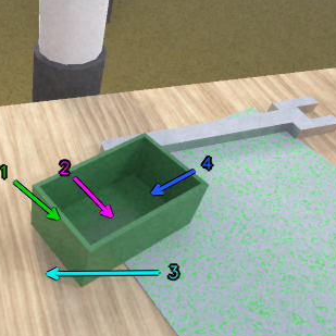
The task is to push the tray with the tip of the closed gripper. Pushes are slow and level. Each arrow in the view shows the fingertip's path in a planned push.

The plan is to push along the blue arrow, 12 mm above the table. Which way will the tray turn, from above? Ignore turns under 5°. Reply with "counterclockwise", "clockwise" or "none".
none
